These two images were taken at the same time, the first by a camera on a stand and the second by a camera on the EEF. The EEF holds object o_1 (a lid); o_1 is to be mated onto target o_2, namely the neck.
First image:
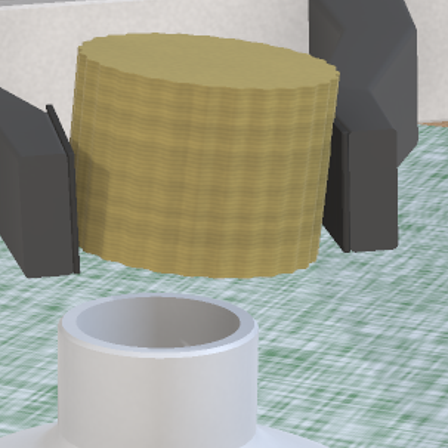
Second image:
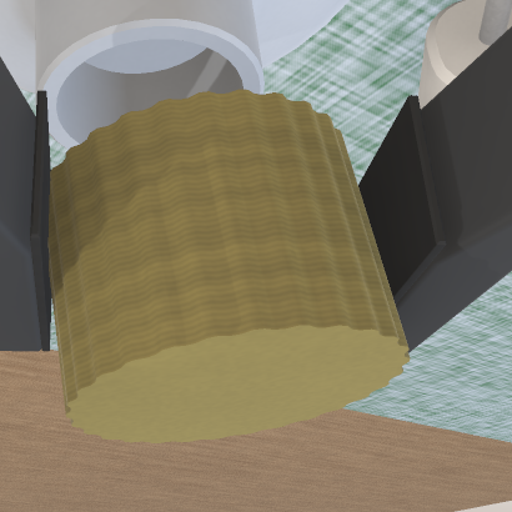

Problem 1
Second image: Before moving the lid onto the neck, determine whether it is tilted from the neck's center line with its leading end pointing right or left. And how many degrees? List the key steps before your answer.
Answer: Leading end at (190, 189)
20 mm back along its center line: (228, 368)
If it were straight, that would be at (209, 369)
The difference has a component of 19.3 px right
At about 10.79 px/mm, that's 19.3 / 10.79 = 1.8 mm
Its rear end leans asin(1.8 / 20) = 5° that way, so its leading end points left
So: left, 5°
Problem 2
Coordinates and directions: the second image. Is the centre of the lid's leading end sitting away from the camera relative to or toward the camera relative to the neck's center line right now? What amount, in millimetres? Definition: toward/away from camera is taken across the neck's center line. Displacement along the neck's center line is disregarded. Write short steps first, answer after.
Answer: The second image: leading end at (190, 189), neck at (149, 105)
The first image: leading end at (189, 240), neck at (158, 321)
Let g be the gap along the axis, d the offset away from the second image's camera, and s the offset to the right in the second image
s ≈ 3.6 mm
In the second image it looks 9.0 mm out along the axis: 0.79 g + 0.62 d - 0.02 s = 9.0
In the first image it looks 9.9 mm out along the axis: 0.95 g - 0.3 d + 0.09 s = 9.9
Solving: g = 10.5 mm, d = 1.3 mm
So: away, 1.3 mm
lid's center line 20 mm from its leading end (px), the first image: (206, 80)
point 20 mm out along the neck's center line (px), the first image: (159, 164)
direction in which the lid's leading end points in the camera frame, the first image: [-0.09, 0.96, 0.26]
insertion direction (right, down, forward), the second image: [-0.02, -0.91, 0.42]
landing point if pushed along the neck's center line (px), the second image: (182, 108)
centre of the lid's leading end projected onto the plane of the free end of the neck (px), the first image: (188, 322)
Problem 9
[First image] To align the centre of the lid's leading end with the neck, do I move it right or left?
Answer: left
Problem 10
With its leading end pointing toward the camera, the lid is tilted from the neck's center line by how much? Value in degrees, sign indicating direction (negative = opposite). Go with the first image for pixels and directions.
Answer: +1
